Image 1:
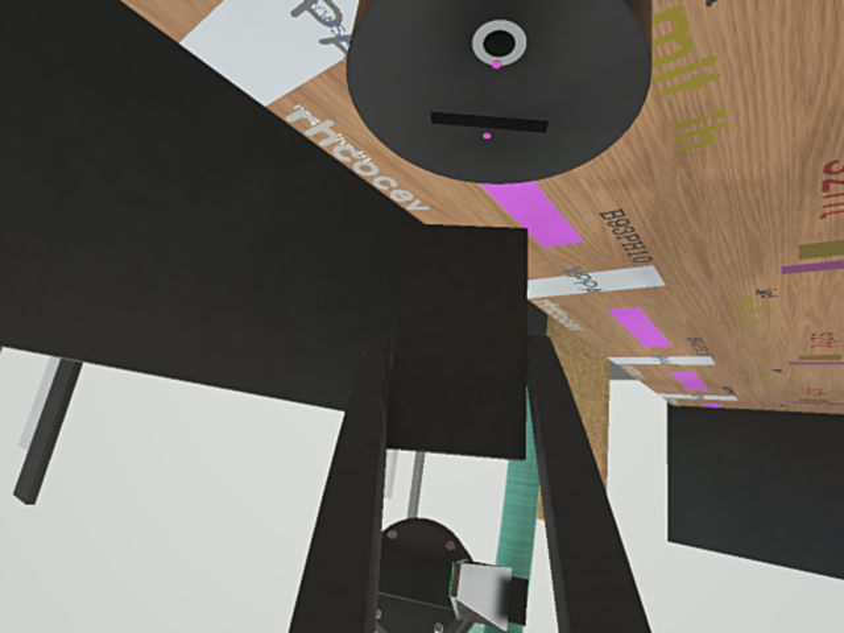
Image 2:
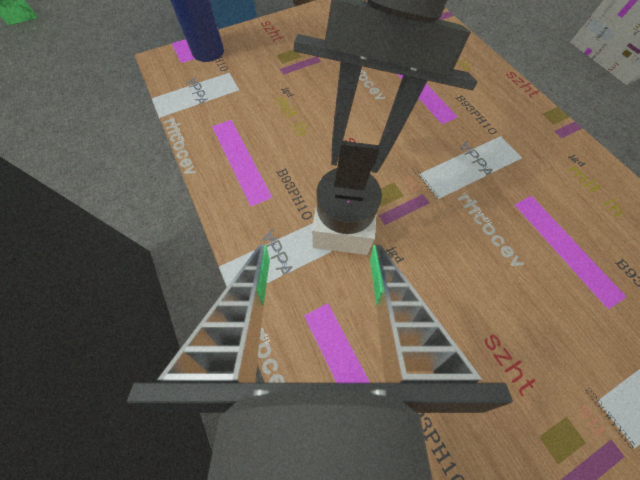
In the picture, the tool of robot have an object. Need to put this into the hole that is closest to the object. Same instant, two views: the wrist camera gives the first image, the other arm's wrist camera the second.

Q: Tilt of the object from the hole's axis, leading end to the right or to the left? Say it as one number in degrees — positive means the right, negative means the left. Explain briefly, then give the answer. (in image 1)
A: Leading end at x=467, y=229
50 mm back along its center line: x=455, y=424
If it were straight, that would be at x=444, y=424
The difference has a component of 11.1 px to the right
At about 4.43 px/mm, that's 11.1 / 4.43 = 2.5 mm
Its rear end leans asin(2.5 / 50) = 3° that way, so its leading end points to the left
So: -3
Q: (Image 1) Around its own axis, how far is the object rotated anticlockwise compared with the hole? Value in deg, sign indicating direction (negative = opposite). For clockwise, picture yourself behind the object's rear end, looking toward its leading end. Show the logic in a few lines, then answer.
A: Across its leading end, its midline runs from x=409, y=227 to x=527, y=231
Matched to the hole, that would run from x=409, y=226 to x=526, y=232
So it's rolled about 2° anticlockwise
So: +2
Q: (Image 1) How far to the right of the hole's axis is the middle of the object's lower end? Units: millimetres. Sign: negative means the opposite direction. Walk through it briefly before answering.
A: Leading end at x=467, y=229, hole at x=488, y=122
Gap along the axis ≈ 28.9 mm
Pushed straight in, it lands at x=479, y=135
Its miss has a component of 8.0 px to the left
Scale that way ≈ 3.7 px/mm
Offset = 8.0 / 3.7 = 2.2 mm
So: -2.2
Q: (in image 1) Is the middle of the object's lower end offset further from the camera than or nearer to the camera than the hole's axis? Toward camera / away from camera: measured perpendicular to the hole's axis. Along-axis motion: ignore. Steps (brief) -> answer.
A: Image 1: leading end at x=467, y=229, hole at x=488, y=122
Image 2: leading end at x=349, y=187, hole at x=348, y=197
Let g be the gap along the axis, d the offset away from image 1's camera, and s the offset to the right in image 1
s ≈ -2.2 mm
In image 1 it looks 25.9 mm out along the axis: 0.78 g + 0.63 d + 0.01 s = 25.9
In image 2 it looks 10.4 mm out along the axis: 0.53 g - 0.85 d + 0.07 s = 10.4
Solving: g = 28.8 mm, d = 5.5 mm
So: Further
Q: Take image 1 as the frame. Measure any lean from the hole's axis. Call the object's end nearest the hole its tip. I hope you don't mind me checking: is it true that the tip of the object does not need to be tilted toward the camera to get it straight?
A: No
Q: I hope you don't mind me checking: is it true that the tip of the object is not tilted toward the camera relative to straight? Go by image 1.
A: Yes
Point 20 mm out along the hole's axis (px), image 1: x=481, y=188
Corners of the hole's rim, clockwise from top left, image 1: x=430, y=111, x=549, y=121, x=545, y=133, x=431, y=123
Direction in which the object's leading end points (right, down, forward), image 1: [0.09, -0.93, 0.35]
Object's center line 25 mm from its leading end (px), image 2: x=353, y=170
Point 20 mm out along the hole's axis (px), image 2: x=350, y=187
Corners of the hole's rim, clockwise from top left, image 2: x=335, y=194, x=362, y=197, x=362, y=201, x=334, y=198
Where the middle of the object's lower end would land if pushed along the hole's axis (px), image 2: x=346, y=201
